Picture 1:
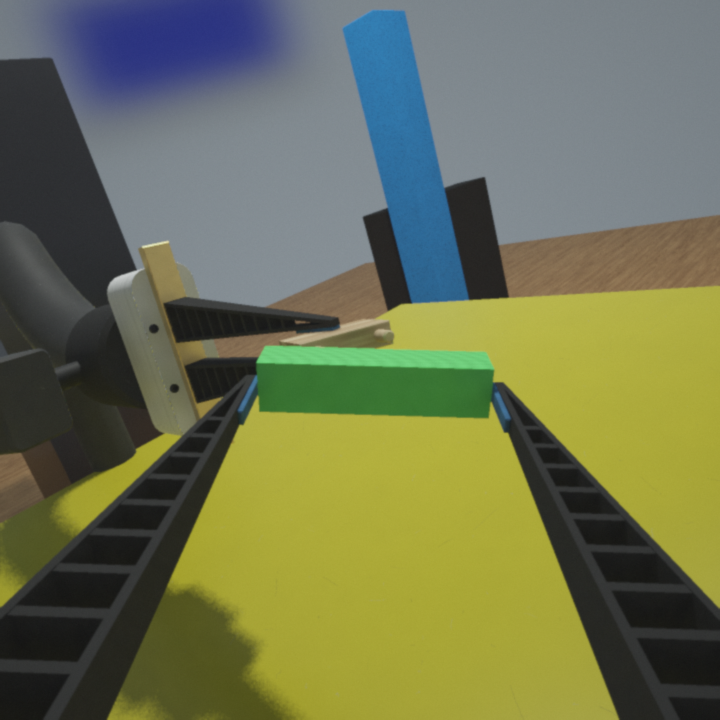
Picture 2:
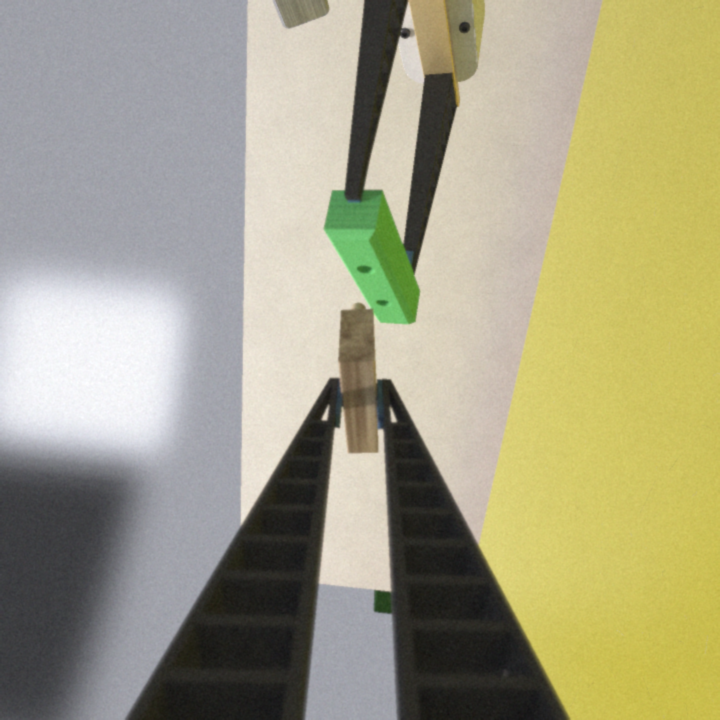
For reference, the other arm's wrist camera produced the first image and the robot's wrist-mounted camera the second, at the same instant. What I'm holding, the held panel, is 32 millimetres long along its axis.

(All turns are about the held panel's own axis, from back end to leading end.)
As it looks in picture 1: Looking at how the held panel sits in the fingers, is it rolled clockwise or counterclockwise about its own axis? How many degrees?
4 deg clockwise

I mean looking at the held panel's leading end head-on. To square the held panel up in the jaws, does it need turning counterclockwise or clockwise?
counterclockwise

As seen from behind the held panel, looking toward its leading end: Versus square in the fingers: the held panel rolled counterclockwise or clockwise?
counterclockwise

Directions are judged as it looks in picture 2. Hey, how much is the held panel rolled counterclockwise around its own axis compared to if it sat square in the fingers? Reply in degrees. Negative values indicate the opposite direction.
+4
